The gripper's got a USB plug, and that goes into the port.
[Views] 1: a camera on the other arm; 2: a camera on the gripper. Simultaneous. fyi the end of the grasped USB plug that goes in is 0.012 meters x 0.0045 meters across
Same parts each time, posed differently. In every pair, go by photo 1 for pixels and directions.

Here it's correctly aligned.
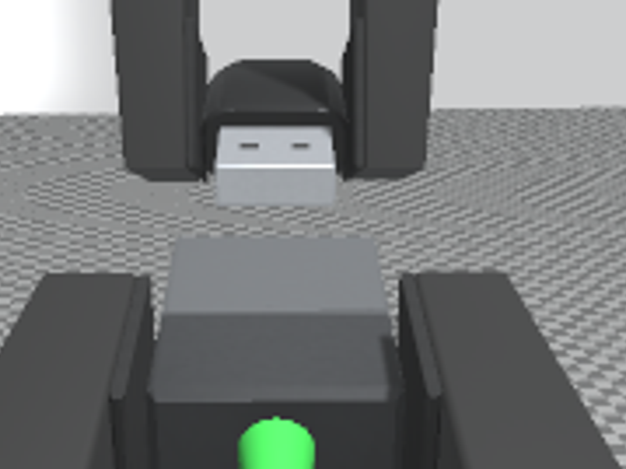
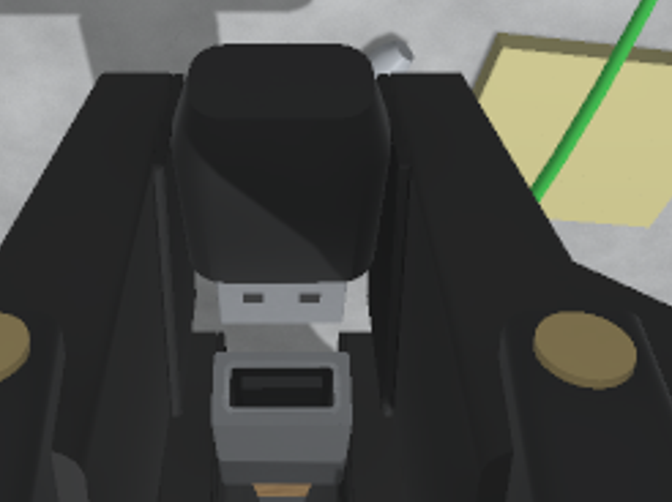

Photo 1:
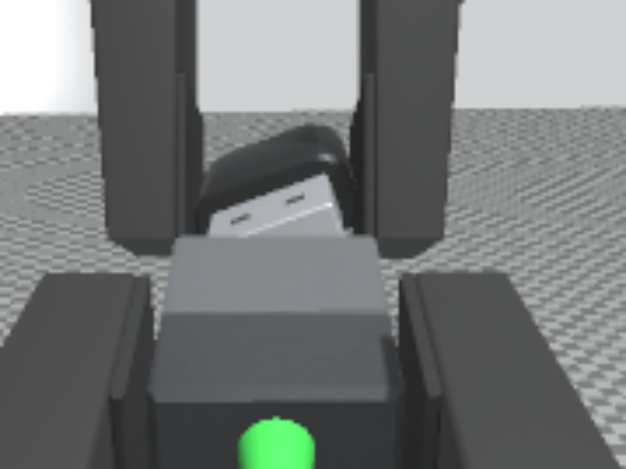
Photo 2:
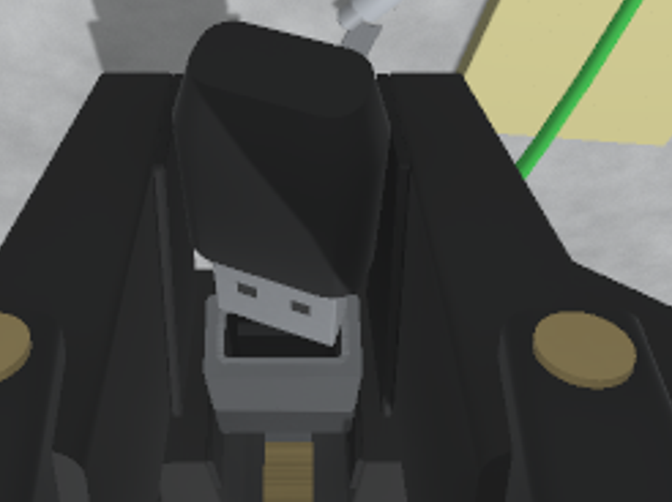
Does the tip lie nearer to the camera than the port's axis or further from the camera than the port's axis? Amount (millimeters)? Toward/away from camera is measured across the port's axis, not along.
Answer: 0 mm

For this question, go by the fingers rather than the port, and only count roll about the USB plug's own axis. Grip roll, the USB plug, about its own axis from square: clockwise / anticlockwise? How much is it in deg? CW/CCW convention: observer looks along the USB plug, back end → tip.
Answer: Clockwise, 20.3°

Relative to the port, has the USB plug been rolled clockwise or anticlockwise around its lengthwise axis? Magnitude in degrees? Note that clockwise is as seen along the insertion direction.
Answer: Clockwise, 20.3°

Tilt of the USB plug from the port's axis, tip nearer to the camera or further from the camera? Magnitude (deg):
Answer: Nearer, 8.0°
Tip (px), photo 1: (275, 248)
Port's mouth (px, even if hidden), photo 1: (275, 285)
